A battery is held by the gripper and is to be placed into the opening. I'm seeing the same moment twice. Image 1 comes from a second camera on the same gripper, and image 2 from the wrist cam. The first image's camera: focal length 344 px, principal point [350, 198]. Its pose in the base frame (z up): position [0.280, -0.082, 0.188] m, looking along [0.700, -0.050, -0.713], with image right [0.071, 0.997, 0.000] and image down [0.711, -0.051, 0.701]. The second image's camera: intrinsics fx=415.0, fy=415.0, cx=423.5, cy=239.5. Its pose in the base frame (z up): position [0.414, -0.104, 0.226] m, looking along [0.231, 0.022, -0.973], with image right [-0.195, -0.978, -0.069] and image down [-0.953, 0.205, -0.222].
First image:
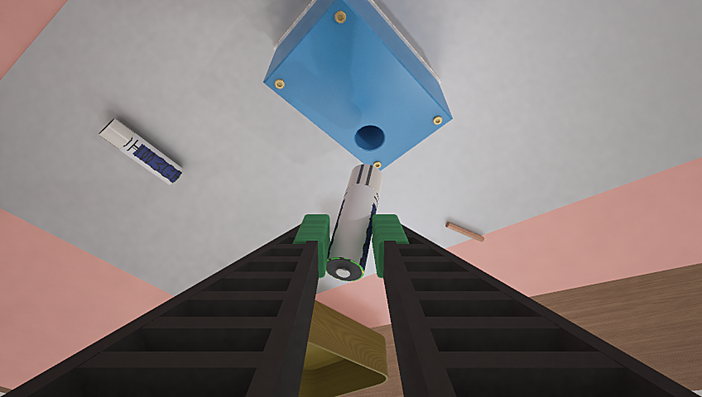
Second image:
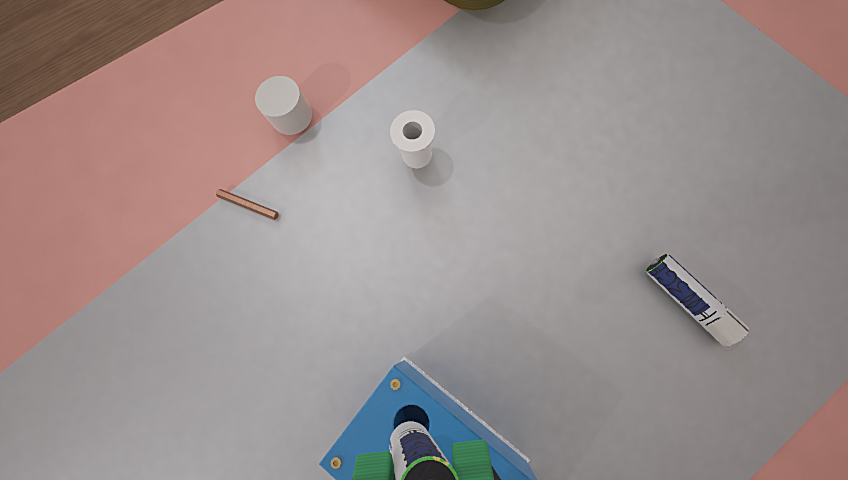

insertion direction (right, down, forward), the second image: [0.07, 0.22, 0.97]
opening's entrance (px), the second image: [411, 424]
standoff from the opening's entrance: 29.8 mm
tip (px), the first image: [366, 176]
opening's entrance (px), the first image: [369, 138]
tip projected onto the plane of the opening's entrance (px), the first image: [364, 137]
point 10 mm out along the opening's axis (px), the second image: [408, 429]
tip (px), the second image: [410, 443]
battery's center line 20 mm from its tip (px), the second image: [416, 458]
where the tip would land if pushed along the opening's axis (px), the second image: [417, 425]
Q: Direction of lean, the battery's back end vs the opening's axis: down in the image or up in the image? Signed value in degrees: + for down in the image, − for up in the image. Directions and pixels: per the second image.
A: -2
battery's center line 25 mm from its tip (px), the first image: [356, 217]
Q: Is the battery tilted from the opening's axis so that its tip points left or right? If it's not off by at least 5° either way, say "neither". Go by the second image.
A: left
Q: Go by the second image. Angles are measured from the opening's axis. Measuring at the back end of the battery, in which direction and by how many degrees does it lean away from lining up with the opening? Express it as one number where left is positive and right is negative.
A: -11°
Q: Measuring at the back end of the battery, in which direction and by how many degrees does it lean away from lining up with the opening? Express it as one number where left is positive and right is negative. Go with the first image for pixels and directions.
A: +11°
